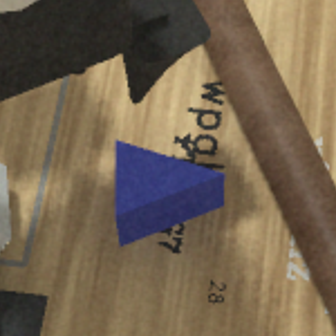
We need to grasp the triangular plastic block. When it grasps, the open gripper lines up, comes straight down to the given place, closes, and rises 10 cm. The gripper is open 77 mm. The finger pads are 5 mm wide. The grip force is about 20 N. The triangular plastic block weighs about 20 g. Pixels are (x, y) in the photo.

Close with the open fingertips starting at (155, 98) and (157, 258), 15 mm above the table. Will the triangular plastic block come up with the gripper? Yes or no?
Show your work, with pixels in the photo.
Way in: clear.
The fingers overlap it by 13 mm from their tips.
Width at the pads: 23 mm
Once gripped, the pads press on it about 20° from head-on.
Weight: about 20 g
Center of mass: (153, 192), 2 mm horizontally from the middle of where it's gripped
The pads can hold that.
Answer: Yes
